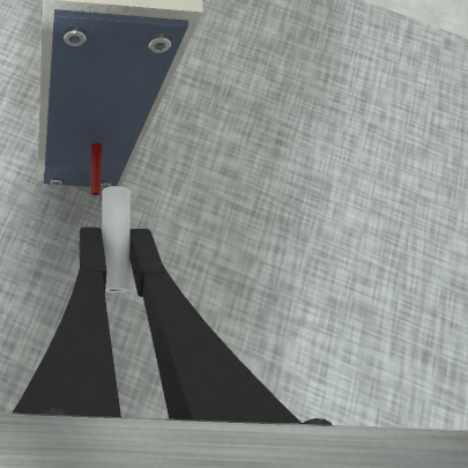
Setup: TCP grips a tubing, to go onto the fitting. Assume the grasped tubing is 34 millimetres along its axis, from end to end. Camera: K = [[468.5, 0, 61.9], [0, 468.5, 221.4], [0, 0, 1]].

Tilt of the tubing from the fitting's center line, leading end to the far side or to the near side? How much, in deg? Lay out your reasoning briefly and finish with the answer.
If it were straight, the tubing would be seen about 68° from end-on
It's seen about 70° from end-on
Its back end leans 70 - 68 = 2° to the far side, so its leading end points to the near side
Answer: 2 deg to the near side
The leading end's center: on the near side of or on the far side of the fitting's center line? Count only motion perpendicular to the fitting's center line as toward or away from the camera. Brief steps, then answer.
Leading end at (116, 190), fitting at (95, 193)
Gap along the axis ≈ 0.3 mm
Pushed straight on, it lands at (116, 189)
Its miss has a component of 4.6 px to the near side
Scale that way ≈ 1.1 px/mm
Offset = 4.6 / 1.1 = 4.2 mm
Answer: near side
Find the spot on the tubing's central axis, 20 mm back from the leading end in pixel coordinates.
(115, 247)
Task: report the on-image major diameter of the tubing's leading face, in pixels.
27
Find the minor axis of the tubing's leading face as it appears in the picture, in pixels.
9
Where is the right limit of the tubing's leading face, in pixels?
(130, 190)
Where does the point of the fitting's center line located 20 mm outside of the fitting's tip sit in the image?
(94, 248)
